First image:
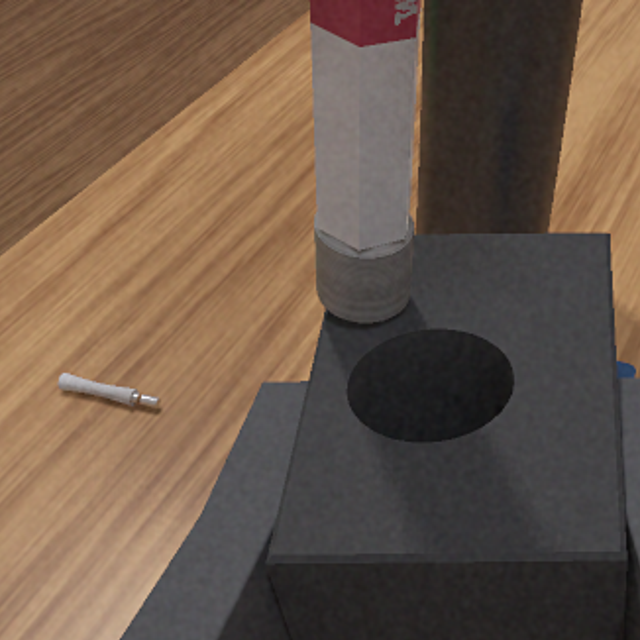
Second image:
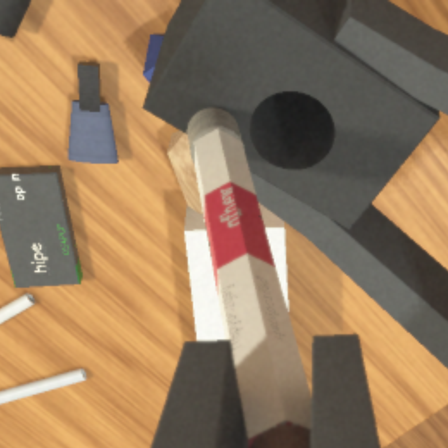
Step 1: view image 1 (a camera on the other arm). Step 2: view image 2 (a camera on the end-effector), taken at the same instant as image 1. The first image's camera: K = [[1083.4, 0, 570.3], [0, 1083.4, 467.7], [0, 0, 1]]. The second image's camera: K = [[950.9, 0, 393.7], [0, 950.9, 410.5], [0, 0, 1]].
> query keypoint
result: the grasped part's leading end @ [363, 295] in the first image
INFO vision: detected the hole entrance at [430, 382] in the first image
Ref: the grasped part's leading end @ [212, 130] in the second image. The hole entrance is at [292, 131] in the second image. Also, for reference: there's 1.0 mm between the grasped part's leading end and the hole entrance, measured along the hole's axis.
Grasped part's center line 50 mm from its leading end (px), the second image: [239, 251]
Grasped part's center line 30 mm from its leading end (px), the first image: [366, 60]

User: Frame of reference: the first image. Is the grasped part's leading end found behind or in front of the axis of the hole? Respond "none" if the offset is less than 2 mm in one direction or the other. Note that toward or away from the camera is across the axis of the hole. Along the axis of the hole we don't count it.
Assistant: Behind
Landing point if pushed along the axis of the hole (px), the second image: [213, 128]

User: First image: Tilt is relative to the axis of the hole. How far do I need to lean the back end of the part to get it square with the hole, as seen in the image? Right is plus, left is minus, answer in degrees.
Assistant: -8.1°

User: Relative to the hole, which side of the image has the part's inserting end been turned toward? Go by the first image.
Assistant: Left
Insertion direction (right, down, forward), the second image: [-0.05, -0.69, 0.72]
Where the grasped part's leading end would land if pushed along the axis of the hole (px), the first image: [365, 302]

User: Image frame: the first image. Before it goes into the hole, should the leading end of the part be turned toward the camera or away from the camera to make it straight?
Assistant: toward

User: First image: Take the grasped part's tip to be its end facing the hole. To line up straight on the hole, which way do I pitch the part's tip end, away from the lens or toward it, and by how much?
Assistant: Toward the lens, 7.8°
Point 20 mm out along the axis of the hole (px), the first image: [408, 223]
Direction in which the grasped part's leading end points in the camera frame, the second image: [-0.23, -0.62, 0.75]
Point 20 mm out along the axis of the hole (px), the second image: [289, 181]

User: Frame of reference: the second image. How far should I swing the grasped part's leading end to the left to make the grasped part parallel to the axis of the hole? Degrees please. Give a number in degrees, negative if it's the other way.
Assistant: -9.4

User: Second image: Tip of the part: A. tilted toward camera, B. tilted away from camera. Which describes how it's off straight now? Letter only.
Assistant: B

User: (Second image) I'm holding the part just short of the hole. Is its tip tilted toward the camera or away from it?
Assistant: Away from the camera.
